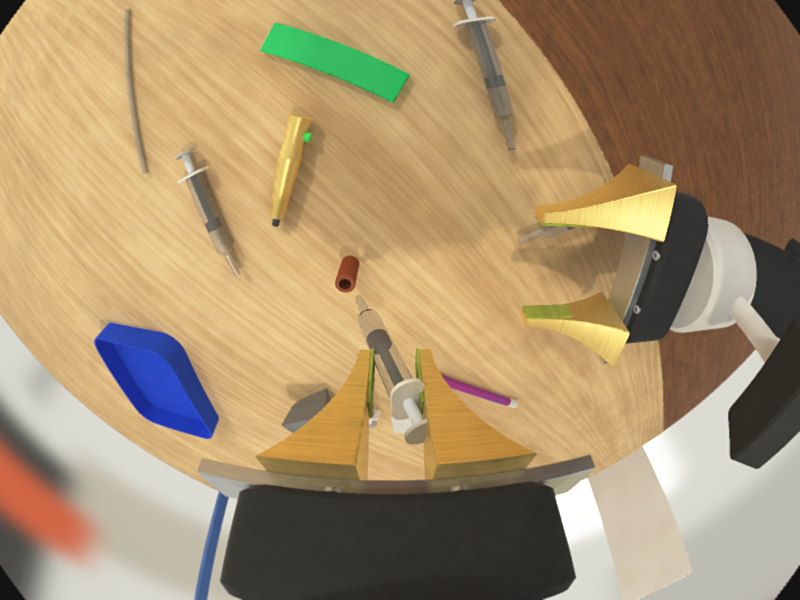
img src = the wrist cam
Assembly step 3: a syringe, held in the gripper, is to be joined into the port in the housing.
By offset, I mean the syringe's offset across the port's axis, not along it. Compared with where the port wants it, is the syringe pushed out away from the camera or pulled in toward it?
Pushed out
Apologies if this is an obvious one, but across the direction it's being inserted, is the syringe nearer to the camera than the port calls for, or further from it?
further
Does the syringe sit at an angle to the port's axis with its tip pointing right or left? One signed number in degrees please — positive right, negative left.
-18
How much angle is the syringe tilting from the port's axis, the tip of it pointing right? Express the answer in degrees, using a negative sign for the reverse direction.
-18
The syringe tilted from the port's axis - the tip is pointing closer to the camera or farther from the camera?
farther
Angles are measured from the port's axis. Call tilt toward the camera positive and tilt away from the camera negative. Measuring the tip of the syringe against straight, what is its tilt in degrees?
-5°
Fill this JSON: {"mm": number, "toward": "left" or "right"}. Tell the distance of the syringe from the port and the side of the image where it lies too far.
{"mm": 9.2, "toward": "right"}
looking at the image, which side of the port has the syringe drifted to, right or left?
right
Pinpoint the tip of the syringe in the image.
[358, 298]
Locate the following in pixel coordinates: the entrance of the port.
[344, 284]
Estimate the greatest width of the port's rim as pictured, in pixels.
13 px
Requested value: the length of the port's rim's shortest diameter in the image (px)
11 px
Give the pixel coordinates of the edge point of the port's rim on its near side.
[345, 279]
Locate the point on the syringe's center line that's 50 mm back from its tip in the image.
[386, 357]
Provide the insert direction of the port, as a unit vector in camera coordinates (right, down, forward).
[-0.02, -0.56, 0.83]
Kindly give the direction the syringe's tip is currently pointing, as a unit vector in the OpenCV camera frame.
[-0.35, -0.52, 0.78]
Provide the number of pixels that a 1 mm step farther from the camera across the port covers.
1.5
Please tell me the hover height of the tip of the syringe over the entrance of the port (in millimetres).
6.0 mm
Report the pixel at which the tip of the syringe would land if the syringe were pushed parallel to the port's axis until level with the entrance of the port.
[359, 292]
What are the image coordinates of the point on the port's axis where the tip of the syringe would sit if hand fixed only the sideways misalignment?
[343, 289]
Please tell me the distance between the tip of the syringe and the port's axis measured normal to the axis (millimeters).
9.7 mm
